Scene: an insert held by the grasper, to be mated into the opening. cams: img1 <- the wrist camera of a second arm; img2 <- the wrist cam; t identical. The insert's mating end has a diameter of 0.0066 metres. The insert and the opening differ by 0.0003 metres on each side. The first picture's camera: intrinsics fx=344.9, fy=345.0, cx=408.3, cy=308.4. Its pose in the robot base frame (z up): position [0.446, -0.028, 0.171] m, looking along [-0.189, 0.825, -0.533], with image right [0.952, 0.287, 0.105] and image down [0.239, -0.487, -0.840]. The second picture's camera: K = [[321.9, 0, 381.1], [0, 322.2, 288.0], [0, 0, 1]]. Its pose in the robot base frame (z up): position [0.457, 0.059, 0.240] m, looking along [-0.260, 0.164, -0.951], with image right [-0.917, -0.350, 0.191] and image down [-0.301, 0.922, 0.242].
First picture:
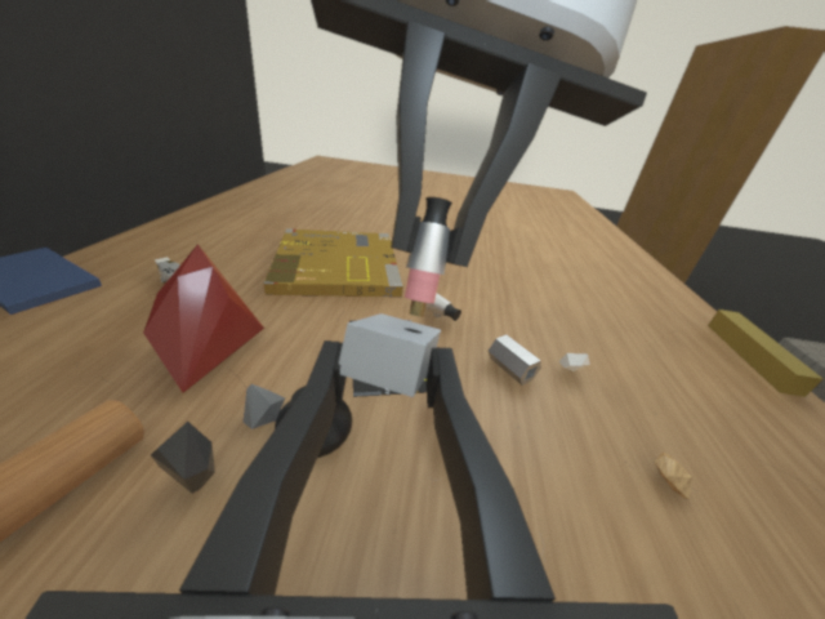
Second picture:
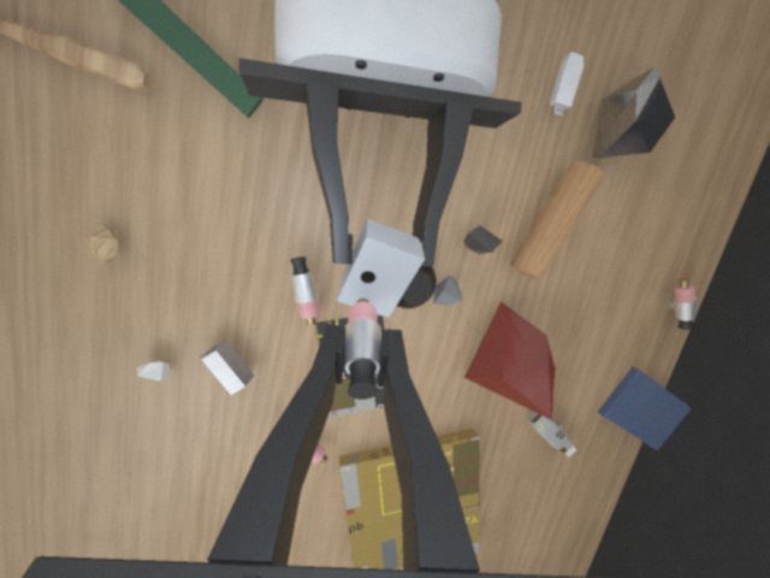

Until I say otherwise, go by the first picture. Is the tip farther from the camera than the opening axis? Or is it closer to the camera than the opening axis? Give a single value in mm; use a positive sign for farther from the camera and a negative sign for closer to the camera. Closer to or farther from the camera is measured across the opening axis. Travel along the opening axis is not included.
12
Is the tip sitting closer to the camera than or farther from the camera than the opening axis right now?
farther
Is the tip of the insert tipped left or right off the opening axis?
right
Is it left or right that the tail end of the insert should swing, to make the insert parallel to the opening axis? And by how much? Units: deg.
right, 2°
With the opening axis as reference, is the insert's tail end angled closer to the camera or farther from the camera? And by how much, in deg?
farther, 1°
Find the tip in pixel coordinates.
[416, 315]
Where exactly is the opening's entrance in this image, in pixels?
[413, 330]
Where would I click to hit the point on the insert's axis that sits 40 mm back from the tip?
[434, 222]
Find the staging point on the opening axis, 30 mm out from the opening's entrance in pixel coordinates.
[431, 256]
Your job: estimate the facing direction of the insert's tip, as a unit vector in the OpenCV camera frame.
[-0.19, 0.98, 0.10]
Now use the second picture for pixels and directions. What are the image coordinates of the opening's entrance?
[368, 277]
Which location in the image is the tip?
[362, 302]
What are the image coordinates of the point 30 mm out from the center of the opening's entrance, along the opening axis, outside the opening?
[366, 320]
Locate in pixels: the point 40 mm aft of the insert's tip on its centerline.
[362, 370]
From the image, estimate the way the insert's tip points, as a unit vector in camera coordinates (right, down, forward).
[-0.04, -0.64, 0.77]
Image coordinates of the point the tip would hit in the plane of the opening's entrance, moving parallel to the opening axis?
[363, 296]
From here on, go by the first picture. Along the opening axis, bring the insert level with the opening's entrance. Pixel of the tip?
[413, 325]
